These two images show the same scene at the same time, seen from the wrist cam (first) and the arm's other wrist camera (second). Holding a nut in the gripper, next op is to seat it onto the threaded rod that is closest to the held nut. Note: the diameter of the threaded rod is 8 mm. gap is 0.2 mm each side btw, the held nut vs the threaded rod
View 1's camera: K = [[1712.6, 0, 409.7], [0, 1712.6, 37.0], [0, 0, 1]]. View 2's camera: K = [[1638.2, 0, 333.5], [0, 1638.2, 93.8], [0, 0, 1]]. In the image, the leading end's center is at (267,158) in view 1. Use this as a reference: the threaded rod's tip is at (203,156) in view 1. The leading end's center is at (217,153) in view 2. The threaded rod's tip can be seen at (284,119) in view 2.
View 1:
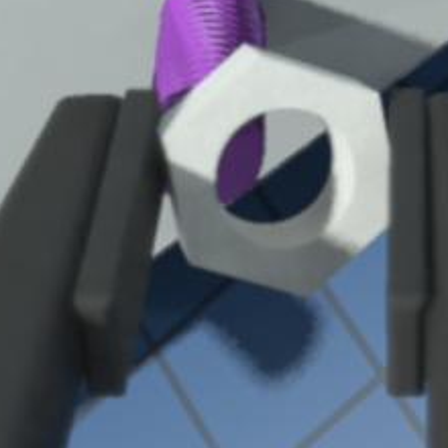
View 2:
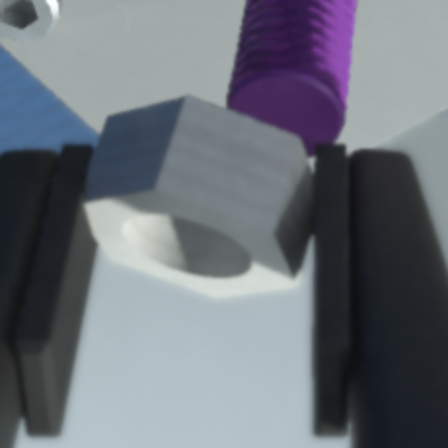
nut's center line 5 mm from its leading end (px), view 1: (280,172)
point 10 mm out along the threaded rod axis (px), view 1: (198,237)
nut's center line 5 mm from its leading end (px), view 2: (195,221)
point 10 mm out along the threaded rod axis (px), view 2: (267,230)
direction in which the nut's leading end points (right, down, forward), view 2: [0.24, -0.84, 0.49]
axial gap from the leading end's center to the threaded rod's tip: 2 mm
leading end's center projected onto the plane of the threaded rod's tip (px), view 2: (222,127)
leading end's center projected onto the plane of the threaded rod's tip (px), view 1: (267,140)

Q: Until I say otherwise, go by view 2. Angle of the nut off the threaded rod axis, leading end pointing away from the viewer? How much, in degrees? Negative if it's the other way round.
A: -20

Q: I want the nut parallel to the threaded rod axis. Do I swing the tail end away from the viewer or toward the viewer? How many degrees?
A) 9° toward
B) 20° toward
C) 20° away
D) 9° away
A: B

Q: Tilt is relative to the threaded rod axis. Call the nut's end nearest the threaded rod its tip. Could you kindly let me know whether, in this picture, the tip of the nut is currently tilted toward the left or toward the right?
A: The tip is tilted toward the right.

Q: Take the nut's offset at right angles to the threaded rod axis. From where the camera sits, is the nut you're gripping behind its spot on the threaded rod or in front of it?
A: Behind

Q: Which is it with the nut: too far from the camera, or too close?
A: Too far from the camera, 2 mm.

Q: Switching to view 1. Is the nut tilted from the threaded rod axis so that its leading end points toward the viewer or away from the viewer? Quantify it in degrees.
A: away, 19°

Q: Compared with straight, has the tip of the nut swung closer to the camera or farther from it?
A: farther

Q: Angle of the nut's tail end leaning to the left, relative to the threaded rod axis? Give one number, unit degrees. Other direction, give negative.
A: -8

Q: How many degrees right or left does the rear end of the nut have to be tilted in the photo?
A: 8° left.
